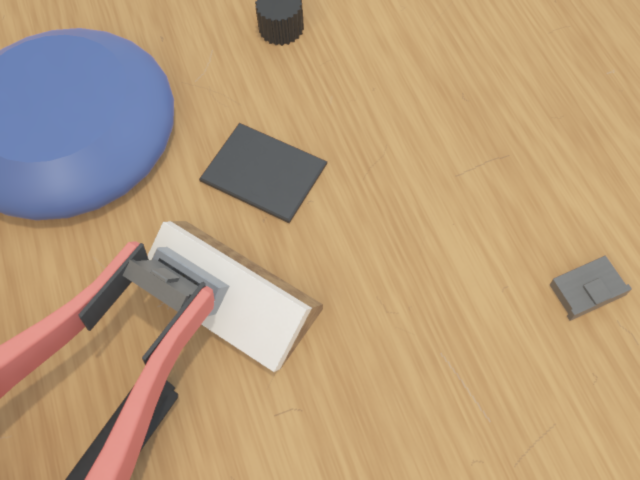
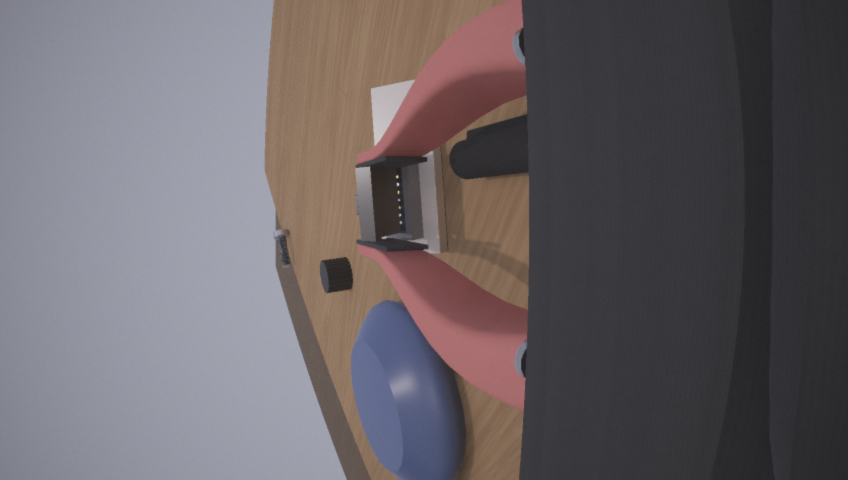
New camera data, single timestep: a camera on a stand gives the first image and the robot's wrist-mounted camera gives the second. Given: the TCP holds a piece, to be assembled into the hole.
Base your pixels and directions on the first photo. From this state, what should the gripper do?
It's lined up and straight, so push it straight in.
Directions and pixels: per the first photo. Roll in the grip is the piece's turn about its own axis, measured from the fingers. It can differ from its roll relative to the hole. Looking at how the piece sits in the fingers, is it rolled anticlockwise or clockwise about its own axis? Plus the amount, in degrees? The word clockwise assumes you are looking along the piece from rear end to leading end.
Anticlockwise, 1°
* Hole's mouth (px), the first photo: x=181, y=281
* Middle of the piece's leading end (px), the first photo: x=177, y=282
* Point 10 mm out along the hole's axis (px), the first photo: x=164, y=284
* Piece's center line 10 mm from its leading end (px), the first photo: x=161, y=284
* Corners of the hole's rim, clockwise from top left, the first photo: x=159, y=257, x=211, y=290, x=203, y=306, x=152, y=273
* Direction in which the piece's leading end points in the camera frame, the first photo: [0.33, -0.03, 0.94]
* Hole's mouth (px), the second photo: x=396, y=200
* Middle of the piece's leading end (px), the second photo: x=392, y=200
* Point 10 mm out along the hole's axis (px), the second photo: x=377, y=202
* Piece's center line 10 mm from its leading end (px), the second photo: x=373, y=203
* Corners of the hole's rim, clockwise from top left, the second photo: x=386, y=168, x=401, y=166, x=406, y=232, x=391, y=232
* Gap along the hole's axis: 0.2 cm
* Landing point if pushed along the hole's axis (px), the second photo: x=396, y=200
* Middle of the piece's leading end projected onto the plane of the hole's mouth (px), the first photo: x=181, y=281
